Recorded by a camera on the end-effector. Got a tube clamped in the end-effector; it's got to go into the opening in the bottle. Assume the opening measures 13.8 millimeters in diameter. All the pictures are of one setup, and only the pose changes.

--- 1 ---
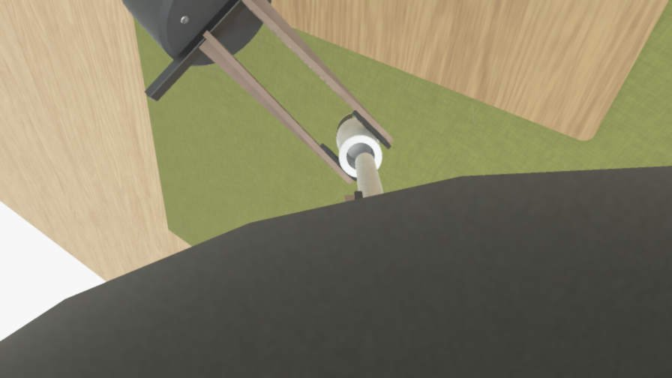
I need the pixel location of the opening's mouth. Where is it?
(360,156)

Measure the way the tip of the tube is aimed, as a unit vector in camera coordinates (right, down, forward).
[0.01, -0.27, 0.96]

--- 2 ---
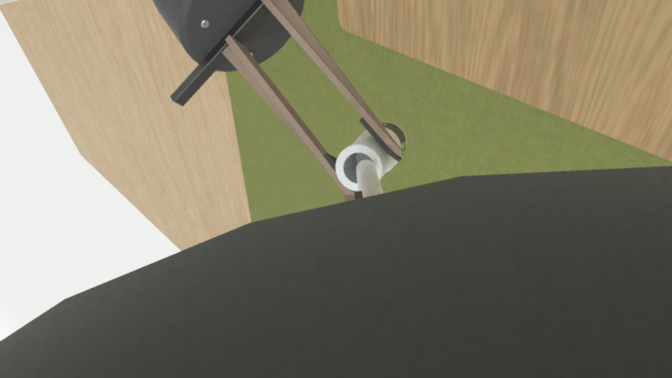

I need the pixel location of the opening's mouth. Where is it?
(358,168)

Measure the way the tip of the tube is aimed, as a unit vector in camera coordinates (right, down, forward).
[0.02, -0.23, 0.97]

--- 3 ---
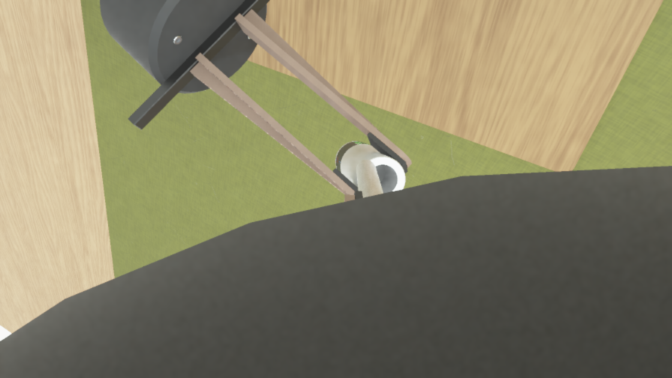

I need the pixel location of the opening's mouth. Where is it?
(382,179)

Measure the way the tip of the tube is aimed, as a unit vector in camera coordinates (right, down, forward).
[0.02, -0.23, 0.97]

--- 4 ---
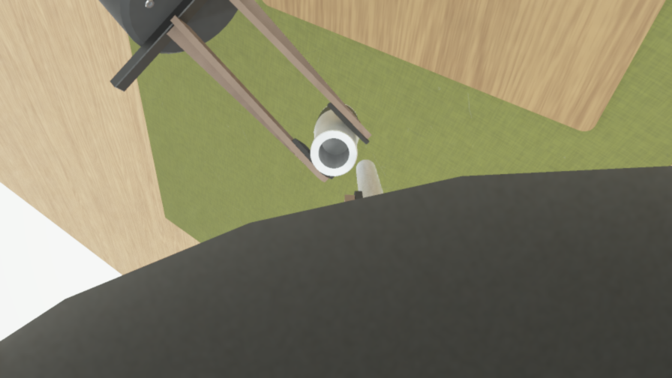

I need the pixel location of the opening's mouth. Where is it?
(333,153)

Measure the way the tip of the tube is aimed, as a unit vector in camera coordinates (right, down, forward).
[0.02, -0.23, 0.97]
